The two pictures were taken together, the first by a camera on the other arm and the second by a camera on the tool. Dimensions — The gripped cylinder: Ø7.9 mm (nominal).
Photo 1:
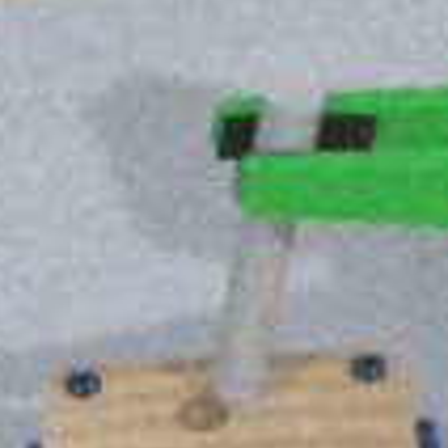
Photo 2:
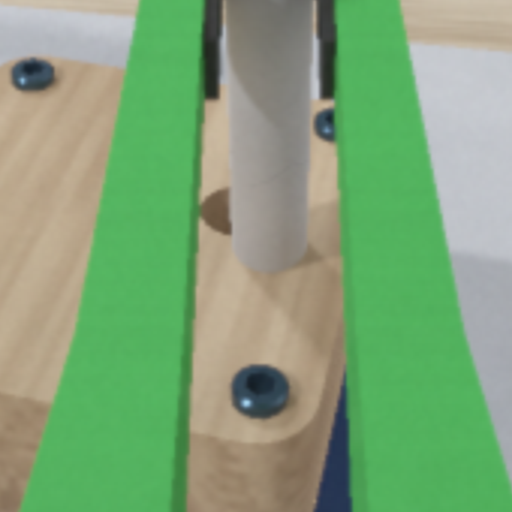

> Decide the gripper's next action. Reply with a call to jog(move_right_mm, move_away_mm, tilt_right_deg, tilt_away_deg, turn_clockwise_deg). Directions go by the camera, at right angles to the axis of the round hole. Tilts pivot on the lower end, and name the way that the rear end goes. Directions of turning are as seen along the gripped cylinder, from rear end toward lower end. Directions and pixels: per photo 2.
jog(-3.6, 5.7, 2, 12, 0)
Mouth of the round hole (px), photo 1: (202, 414)
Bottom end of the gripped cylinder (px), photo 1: (234, 387)
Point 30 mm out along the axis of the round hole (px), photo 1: (189, 243)
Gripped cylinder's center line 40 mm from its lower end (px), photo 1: (281, 158)
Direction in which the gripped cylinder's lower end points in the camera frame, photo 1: [-0.16, 0.81, 0.57]
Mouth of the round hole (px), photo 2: (237, 210)
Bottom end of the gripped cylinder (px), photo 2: (269, 241)
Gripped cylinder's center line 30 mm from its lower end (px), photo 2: (269, 35)
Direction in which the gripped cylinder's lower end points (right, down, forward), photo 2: [0.00, 0.77, 0.64]
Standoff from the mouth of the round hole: 1.0 mm
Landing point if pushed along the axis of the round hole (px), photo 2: (269, 248)
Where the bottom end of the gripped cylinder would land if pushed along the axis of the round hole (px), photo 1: (235, 392)
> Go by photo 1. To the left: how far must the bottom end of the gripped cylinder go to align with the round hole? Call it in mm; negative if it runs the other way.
5.0
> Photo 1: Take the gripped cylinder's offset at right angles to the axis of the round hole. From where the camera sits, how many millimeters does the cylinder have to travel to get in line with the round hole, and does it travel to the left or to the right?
5.0 mm, to the left
